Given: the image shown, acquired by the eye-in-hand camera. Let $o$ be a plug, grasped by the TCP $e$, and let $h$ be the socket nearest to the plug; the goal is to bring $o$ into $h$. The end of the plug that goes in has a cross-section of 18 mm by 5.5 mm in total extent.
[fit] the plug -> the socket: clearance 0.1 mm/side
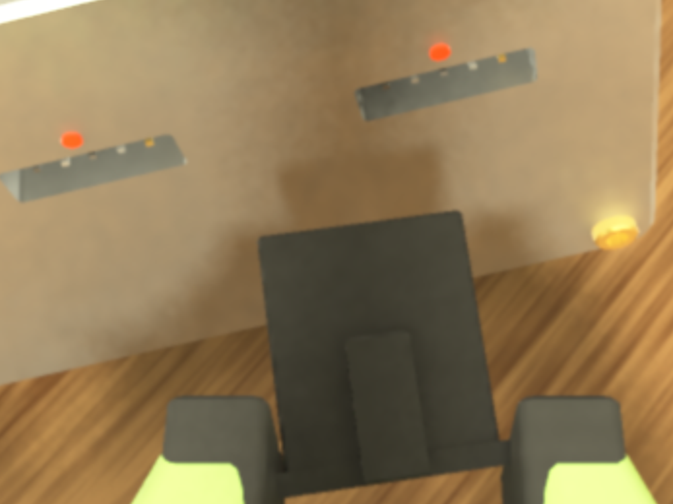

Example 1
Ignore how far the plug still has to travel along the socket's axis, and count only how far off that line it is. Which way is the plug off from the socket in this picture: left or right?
left
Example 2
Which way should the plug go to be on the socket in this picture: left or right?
right
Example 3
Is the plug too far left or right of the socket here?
left
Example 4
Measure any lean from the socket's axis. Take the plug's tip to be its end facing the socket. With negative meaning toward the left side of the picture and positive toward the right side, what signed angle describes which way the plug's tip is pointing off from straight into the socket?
+3°
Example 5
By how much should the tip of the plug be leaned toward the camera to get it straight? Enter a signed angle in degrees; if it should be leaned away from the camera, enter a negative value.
-19°
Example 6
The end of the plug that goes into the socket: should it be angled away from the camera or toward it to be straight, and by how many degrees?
Away from the camera, 19°
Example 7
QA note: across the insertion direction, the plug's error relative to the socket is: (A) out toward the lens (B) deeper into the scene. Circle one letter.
A
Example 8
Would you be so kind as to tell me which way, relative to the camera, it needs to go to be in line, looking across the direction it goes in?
Away from the camera
